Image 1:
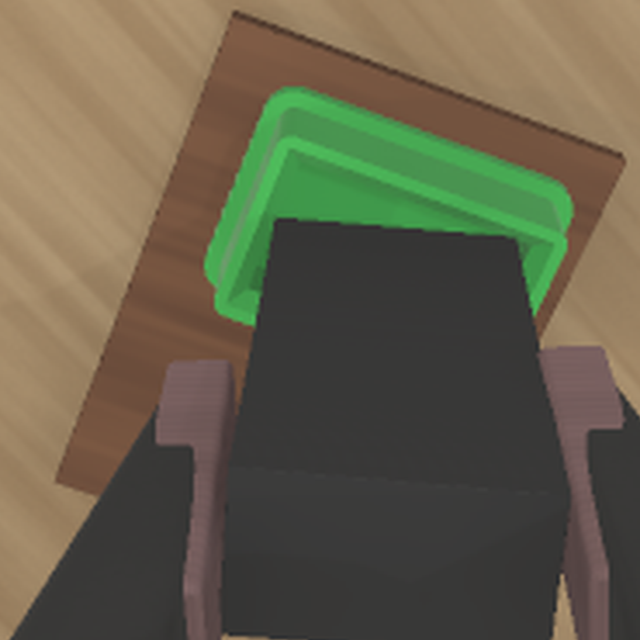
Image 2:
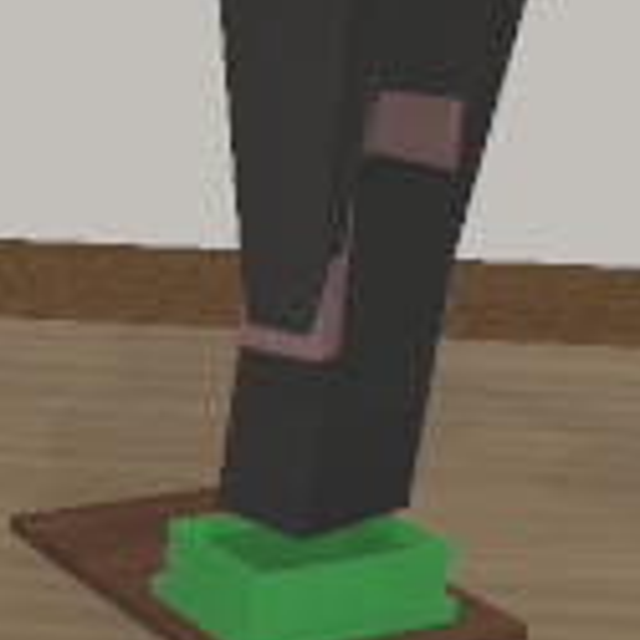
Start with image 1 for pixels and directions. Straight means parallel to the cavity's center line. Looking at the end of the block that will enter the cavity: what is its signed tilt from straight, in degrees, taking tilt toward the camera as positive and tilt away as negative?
-3°

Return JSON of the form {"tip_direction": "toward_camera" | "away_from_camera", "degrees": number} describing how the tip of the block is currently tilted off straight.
{"tip_direction": "away_from_camera", "degrees": 3}

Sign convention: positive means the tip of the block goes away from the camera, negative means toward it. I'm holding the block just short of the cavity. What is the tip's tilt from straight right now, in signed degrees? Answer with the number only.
3

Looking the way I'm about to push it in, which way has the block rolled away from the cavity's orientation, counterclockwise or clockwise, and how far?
Counterclockwise, 17°.

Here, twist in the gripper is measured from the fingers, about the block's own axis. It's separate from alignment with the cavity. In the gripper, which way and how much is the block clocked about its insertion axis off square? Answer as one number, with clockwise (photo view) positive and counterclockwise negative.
7°

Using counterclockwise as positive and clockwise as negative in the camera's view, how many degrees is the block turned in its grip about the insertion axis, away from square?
-7°

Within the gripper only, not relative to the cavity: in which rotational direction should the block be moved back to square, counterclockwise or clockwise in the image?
Counterclockwise
